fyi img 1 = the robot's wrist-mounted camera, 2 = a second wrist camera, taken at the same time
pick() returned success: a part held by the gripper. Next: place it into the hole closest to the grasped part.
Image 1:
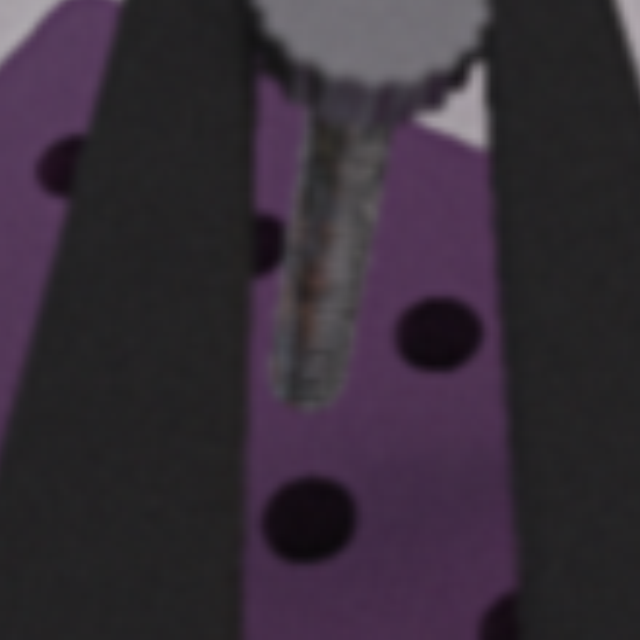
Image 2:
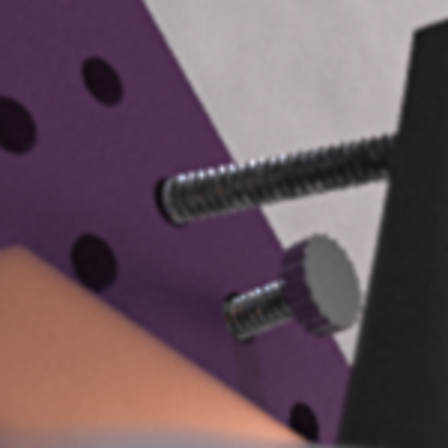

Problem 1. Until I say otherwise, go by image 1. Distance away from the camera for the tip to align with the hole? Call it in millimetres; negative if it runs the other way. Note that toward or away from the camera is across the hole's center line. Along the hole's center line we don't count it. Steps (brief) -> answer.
Image 1: tip at (306, 379), hole at (309, 519)
Image 2: tip at (174, 200), hole at (95, 263)
Let g be the gap along the axis, d the offset away from image 1's camera, and s the offset to the right in image 1
s ≈ 1.8 mm
In image 1 it looks 8.5 mm out along the axis: 0.51 g + 0.86 d - 0.01 s = 8.5
In image 2 it looks 9.5 mm out along the axis: 0.76 g + 0.37 d + 0.53 s = 9.5
Solving: g = 9.0 mm, d = 4.5 mm
Answer: -4.5
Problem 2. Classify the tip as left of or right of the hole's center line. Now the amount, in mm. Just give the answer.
right, 1.8 mm
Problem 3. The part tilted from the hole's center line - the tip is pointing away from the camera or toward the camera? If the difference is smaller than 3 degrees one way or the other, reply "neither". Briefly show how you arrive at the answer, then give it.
Tip at (306, 379)
30 mm back along its center line: (354, 94)
If it were straight, that would be at (237, 66)
The difference has a component of 45.2 px toward the camera
At about 13.7 px/mm, that's 45.2 / 13.7 = 3.3 mm
Its back end leans asin(3.3 / 30) = 6° that way, so its tip points away from the camera
Answer: away
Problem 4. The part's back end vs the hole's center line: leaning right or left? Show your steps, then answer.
Tip at (306, 379)
30 mm back along its center line: (354, 94)
If it were straight, that would be at (237, 66)
The difference has a component of 107.2 px right
At about 18.68 px/mm, that's 107.2 / 18.68 = 5.7 mm
Its back end leans asin(5.7 / 30) = 11° that way, so its tip points left
Answer: right
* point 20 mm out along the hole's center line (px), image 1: (267, 345)
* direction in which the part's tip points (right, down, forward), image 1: [-0.12, 0.67, 0.73]
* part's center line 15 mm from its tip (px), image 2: (304, 174)
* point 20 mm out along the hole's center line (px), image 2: (247, 195)
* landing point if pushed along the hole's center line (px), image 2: (109, 230)
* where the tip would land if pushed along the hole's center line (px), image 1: (322, 455)
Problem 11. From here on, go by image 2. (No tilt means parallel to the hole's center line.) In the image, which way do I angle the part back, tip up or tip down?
Tip down
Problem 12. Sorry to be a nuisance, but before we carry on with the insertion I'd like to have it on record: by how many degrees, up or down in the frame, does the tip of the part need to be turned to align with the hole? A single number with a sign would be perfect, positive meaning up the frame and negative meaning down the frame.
-12°
